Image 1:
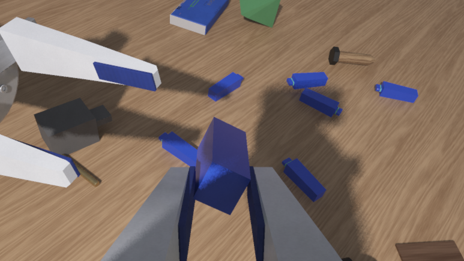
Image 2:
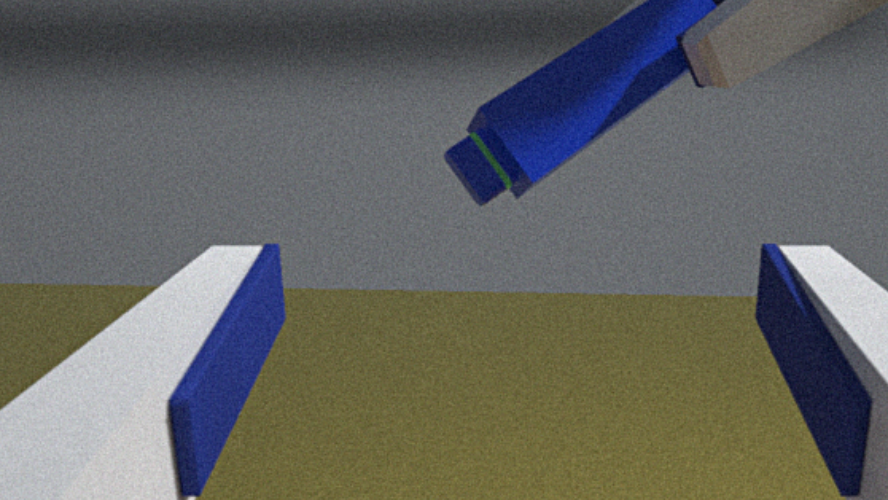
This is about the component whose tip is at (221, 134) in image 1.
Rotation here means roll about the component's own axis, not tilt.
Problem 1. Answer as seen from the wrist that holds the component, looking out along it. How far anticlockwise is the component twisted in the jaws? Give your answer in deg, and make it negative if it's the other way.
-27
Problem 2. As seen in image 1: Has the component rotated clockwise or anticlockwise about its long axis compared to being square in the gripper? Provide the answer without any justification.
clockwise
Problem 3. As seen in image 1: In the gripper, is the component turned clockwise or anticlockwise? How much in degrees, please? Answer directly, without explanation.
clockwise, 27°
